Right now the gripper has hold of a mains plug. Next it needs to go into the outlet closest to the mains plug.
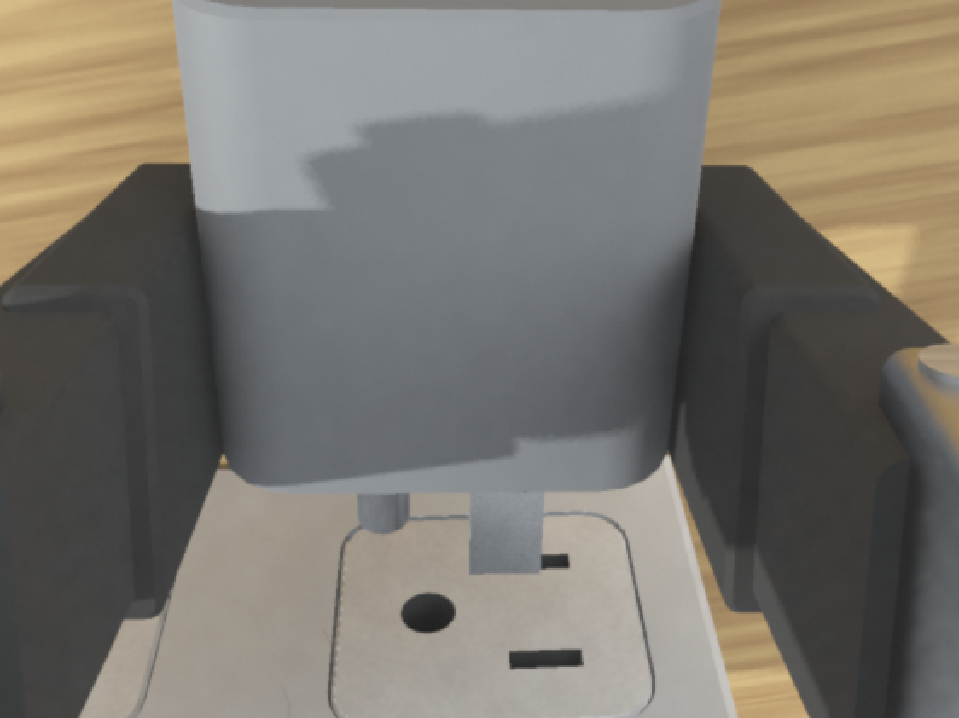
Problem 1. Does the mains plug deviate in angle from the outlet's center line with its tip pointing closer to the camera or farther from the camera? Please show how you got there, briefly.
If it were straight, the mains plug would be seen about 49° from end-on
It's seen about 45° from end-on
Its rear end leans 49 - 45 = 4° closer to the camera, so its tip points farther from the camera
Final answer: farther
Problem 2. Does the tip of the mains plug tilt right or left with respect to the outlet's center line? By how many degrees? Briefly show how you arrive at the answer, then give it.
Tip at (446, 518)
50 mm back along its center line: (448, 23)
If it were straight, that would be at (432, 6)
The difference has a component of 16.2 px right
At about 13.42 px/mm, that's 16.2 / 13.42 = 1.2 mm
Its rear end leans asin(1.2 / 50) = 1° that way, so its tip points left
Final answer: left, 1 degree
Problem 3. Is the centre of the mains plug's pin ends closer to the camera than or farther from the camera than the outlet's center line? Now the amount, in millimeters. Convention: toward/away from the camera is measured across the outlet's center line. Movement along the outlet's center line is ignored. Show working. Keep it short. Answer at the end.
Tip at (446, 518), outlet at (488, 610)
Gap along the axis ≈ 12.1 mm
Pushed straight in, it lands at (449, 615)
Its miss has a component of 3.8 px closer to the camera
Scale that way ≈ 7.67 px/mm
Offset = 3.8 / 7.67 = 0.5 mm
Final answer: closer, 0.5 mm
